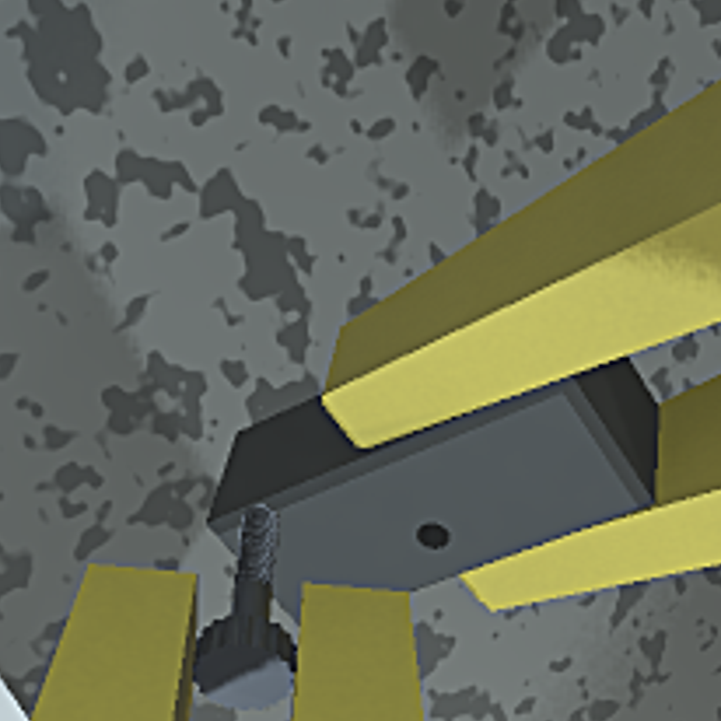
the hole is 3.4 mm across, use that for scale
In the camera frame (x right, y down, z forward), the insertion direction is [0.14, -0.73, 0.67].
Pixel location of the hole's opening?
(433, 536)
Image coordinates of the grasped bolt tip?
(261, 518)
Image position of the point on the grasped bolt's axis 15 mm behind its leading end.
(245, 662)
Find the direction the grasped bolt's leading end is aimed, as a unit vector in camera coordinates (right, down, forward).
[0.01, -0.74, 0.67]
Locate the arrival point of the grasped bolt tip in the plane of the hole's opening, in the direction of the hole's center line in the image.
(318, 331)
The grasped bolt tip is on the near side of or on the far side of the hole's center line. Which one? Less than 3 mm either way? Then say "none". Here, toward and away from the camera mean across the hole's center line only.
near side
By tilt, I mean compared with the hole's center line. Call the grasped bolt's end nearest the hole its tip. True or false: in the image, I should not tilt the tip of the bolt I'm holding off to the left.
True
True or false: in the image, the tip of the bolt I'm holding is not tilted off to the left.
False
